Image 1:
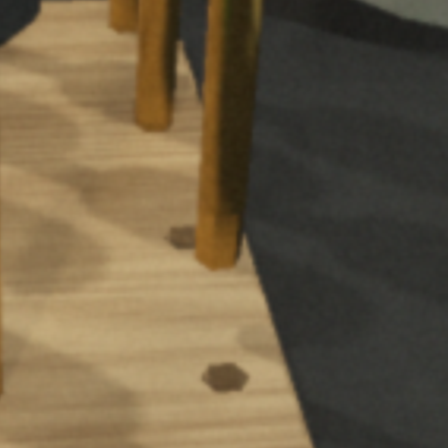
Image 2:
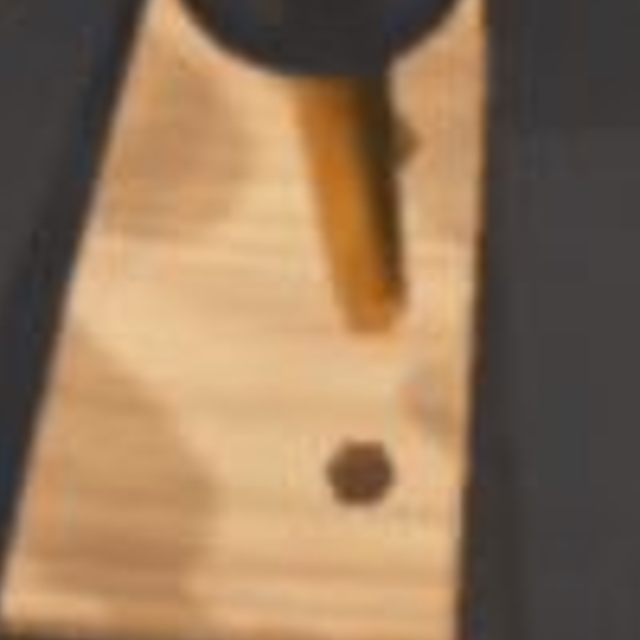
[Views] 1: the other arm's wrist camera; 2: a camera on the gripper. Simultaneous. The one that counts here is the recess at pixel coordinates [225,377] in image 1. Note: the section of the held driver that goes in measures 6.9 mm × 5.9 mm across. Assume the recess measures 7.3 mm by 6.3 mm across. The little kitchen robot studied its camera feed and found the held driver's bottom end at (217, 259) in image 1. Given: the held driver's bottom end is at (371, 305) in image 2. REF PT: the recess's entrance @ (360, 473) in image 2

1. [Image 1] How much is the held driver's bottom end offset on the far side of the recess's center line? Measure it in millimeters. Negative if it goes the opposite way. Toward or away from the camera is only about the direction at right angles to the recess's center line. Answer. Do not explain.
12.7
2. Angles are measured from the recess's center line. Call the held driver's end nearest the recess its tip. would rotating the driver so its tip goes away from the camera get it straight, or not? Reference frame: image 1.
no
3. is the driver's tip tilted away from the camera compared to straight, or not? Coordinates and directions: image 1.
yes
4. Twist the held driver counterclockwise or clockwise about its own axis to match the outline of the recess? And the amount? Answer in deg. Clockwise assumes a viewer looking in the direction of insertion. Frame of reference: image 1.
3° clockwise
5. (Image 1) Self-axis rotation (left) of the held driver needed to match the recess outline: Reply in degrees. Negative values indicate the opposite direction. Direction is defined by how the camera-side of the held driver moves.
3
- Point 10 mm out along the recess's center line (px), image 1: (230, 321)
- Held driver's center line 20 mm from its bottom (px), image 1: (226, 140)
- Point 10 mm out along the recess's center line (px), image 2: (357, 446)
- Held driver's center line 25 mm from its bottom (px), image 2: (358, 207)
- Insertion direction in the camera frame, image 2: [0.01, 0.55, 0.83]
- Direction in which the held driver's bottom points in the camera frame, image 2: [0.04, 0.53, 0.85]
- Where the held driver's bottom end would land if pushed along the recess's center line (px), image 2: (374, 343)
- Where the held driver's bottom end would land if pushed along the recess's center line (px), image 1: (212, 321)
